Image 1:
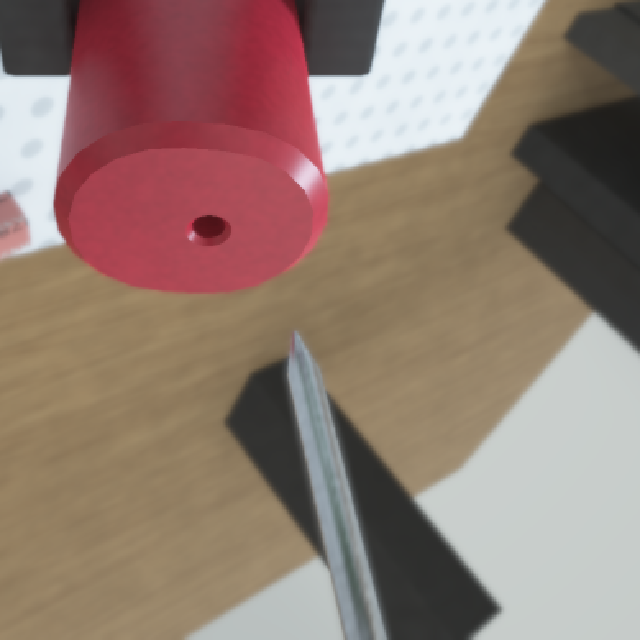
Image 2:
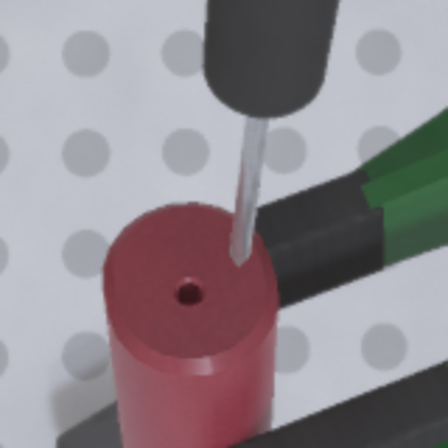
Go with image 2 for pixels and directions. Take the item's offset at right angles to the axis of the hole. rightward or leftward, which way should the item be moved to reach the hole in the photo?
leftward

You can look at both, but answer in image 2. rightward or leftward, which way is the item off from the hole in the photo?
rightward

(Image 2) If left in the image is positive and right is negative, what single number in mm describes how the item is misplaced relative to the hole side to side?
-4.6 mm

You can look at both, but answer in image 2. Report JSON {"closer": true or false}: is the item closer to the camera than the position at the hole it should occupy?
{"closer": true}

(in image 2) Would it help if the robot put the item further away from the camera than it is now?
Yes

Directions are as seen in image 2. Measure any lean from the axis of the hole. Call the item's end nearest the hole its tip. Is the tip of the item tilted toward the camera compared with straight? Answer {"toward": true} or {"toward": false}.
{"toward": false}

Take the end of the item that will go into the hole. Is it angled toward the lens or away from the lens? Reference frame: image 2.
Away from the lens

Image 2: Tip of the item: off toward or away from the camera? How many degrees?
Away, 4°

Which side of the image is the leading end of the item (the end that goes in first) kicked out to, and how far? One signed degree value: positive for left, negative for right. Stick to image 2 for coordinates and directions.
3°

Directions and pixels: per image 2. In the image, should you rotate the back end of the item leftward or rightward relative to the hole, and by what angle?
Leftward, 3°

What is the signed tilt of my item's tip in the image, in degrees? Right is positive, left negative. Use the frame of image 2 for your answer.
-3°
